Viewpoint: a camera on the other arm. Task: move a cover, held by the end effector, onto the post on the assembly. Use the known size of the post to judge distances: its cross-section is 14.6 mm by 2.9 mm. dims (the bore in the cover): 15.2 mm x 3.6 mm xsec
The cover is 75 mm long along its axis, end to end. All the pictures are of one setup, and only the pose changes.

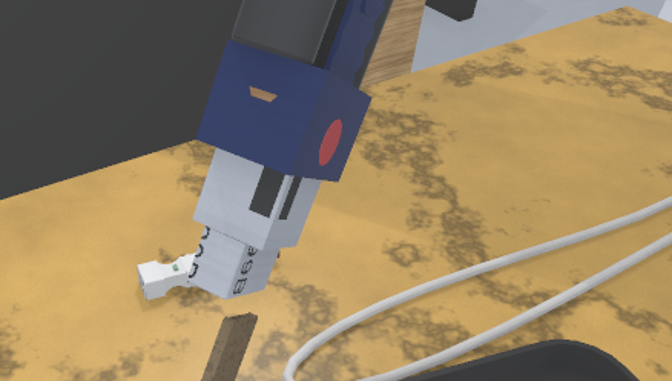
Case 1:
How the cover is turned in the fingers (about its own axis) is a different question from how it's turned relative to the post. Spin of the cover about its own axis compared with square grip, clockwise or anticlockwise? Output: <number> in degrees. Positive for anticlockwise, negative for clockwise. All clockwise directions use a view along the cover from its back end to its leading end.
0
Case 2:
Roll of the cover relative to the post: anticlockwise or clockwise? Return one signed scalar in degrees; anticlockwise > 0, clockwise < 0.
2
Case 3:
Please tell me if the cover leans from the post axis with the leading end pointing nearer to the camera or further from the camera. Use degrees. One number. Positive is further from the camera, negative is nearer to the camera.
2
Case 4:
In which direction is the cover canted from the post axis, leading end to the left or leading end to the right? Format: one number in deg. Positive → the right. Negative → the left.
0
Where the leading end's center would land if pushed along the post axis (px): x=215, y=317

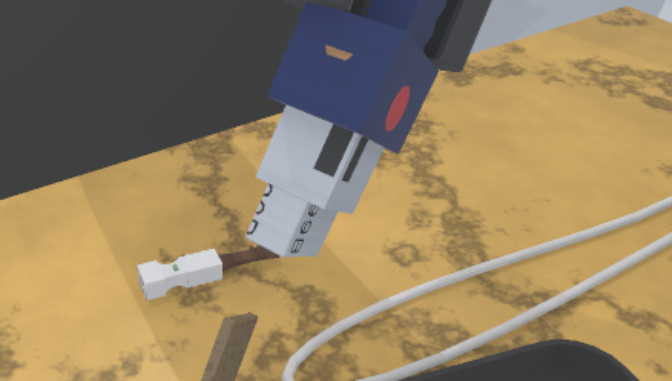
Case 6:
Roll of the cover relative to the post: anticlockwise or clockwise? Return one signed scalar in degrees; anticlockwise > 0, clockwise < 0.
0
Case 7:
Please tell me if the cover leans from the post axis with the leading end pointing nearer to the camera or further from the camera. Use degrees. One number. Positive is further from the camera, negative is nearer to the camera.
1
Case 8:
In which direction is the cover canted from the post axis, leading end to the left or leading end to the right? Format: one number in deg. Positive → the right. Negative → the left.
-4
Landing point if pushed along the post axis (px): x=254, y=323

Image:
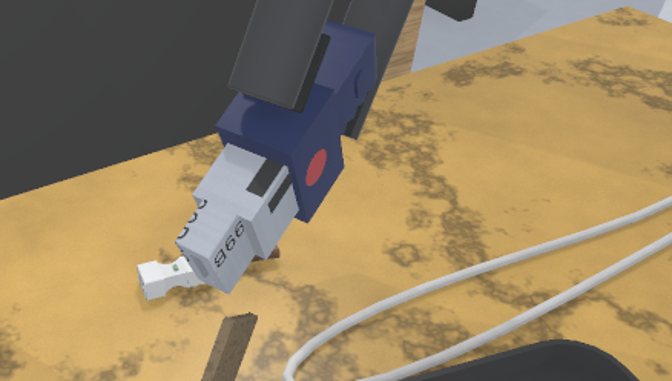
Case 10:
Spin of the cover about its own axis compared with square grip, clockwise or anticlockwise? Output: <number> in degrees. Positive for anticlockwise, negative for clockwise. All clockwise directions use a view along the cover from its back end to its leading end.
-1
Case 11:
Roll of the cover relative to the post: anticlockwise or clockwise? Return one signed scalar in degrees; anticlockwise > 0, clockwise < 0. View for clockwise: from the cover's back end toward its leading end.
0
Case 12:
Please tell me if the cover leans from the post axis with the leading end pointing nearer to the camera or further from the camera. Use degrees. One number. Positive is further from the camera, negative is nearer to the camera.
-27
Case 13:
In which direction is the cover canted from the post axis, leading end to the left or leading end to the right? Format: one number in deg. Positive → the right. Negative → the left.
-13
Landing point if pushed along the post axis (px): x=194, y=294

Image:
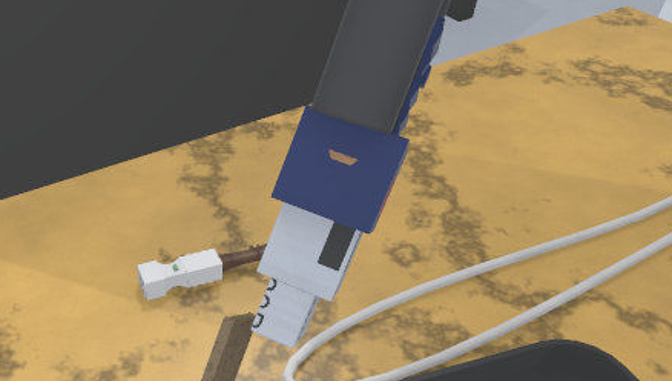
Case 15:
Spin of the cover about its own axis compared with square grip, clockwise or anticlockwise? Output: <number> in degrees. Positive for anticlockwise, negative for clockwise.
0
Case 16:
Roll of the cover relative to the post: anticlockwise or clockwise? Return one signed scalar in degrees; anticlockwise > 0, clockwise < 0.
13
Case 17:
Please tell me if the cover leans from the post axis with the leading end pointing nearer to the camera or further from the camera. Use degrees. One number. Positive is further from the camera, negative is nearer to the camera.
-2
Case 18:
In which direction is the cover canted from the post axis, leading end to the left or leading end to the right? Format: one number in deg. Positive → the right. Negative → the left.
-1
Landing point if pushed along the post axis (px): x=278, y=334

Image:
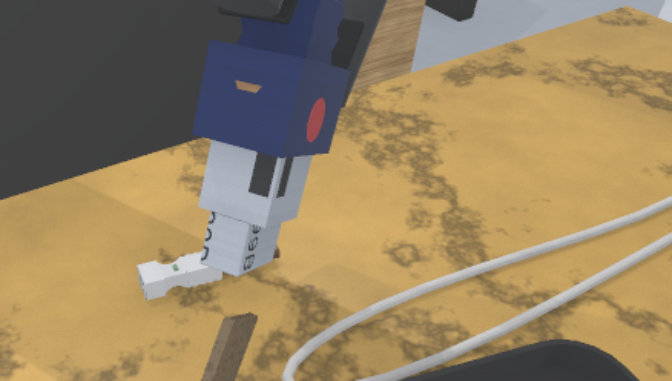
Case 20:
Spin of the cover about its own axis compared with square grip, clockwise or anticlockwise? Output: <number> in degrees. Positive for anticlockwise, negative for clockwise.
7
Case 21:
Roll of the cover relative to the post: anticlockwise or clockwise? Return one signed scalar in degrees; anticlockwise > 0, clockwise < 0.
4
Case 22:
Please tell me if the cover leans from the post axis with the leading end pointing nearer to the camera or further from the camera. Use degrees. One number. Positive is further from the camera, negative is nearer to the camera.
6
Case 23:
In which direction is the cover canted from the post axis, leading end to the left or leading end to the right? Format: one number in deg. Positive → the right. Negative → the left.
6
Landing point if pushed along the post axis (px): x=222, y=303

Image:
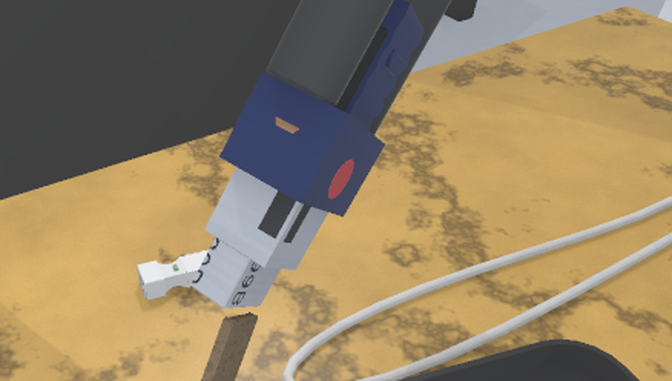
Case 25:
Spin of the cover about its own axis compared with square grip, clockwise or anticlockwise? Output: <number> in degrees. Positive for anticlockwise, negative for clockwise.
0
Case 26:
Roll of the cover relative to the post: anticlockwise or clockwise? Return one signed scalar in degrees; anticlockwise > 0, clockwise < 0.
0
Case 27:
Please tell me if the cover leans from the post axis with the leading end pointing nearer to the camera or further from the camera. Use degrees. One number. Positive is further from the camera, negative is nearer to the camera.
0
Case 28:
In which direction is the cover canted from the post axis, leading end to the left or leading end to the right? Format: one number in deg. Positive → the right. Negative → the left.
-9
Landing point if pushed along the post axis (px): x=222, y=308

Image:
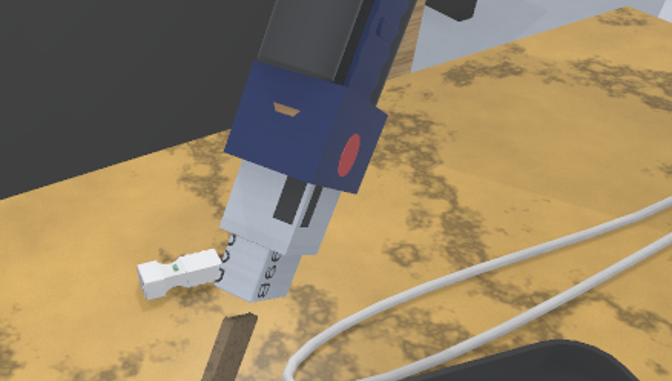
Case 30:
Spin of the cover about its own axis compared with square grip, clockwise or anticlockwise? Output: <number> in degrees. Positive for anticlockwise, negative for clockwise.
0
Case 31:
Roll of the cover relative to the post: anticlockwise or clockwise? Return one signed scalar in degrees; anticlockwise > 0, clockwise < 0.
0
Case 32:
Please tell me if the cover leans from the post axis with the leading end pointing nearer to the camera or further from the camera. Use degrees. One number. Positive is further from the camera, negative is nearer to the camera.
0
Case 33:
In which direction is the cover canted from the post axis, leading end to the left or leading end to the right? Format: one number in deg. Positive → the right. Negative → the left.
0
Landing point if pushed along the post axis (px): x=242, y=316

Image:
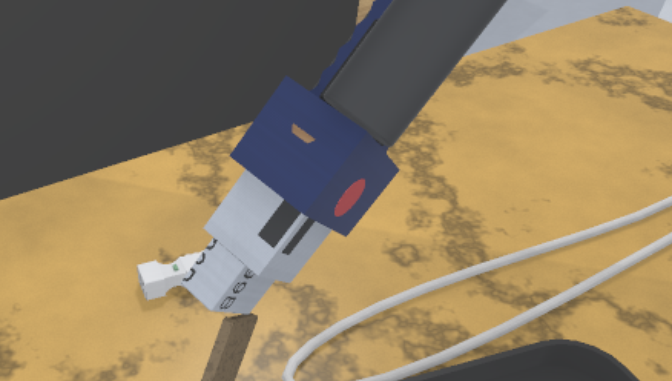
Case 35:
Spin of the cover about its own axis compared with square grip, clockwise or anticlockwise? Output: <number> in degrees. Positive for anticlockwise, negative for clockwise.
-30
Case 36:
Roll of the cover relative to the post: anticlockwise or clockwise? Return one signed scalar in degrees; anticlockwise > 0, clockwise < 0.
-2
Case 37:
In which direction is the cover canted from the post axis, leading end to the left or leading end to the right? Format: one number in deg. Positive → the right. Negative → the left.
-17
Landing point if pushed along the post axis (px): x=212, y=310
